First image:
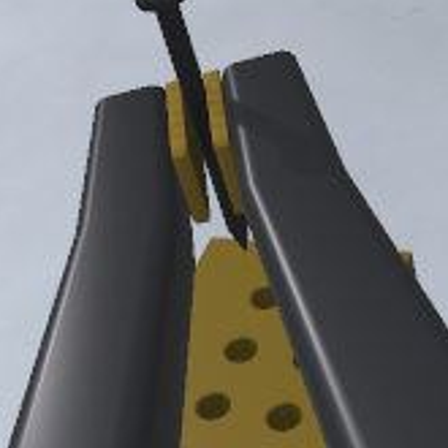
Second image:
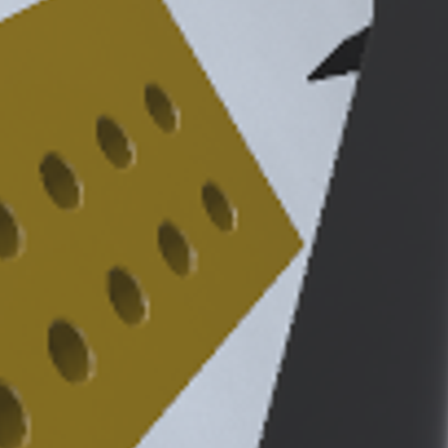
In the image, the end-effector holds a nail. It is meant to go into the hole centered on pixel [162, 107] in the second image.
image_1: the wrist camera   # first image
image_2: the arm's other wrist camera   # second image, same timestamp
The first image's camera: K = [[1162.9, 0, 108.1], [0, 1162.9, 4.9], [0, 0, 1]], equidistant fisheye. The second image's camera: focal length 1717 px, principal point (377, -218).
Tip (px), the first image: (245, 250)
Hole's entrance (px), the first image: (266, 296)
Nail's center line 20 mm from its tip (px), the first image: (205, 126)
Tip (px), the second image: (308, 80)
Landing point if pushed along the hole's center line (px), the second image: (151, 169)
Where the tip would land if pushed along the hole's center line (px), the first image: (273, 336)
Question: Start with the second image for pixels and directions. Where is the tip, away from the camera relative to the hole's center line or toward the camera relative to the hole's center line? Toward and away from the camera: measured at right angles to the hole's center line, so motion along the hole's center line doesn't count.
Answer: Toward
